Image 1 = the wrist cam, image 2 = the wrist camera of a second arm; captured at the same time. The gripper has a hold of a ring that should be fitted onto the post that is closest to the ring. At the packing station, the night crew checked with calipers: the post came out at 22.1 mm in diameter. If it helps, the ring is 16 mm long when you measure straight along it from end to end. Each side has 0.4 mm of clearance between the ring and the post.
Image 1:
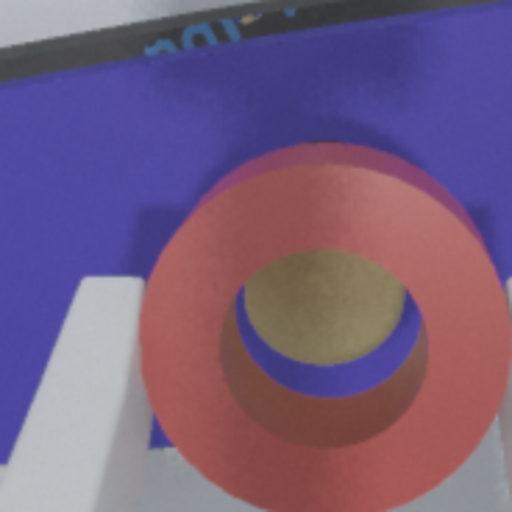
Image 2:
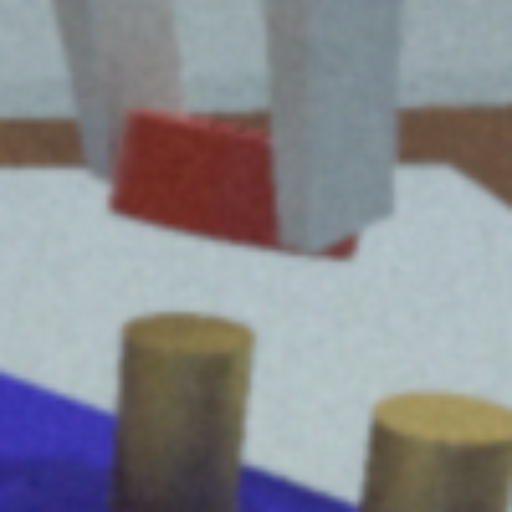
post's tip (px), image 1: x=324, y=296
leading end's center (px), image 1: x=328, y=309
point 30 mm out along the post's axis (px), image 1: x=325, y=420
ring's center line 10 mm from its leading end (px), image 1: x=325, y=335
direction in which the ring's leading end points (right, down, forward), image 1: [0.04, -0.22, 0.97]
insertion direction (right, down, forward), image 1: [0.00, -0.42, 0.91]
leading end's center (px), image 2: x=229, y=233
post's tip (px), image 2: x=188, y=332
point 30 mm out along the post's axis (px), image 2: x=204, y=147
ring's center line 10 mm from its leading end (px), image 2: x=244, y=170
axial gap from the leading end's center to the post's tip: 15.7 mm
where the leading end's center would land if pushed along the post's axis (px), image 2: x=220, y=327
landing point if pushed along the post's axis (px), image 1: x=327, y=253

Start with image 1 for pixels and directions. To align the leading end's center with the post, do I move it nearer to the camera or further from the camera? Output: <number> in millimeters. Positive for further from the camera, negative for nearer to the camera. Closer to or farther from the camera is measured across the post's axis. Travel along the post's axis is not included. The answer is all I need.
6.5

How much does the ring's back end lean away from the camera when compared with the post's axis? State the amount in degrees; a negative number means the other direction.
-12.2

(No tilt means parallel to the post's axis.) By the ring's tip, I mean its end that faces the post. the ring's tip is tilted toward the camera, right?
no

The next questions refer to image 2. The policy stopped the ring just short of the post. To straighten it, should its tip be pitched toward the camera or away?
Its tip should be pitched away from the camera.

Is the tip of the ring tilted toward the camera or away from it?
toward
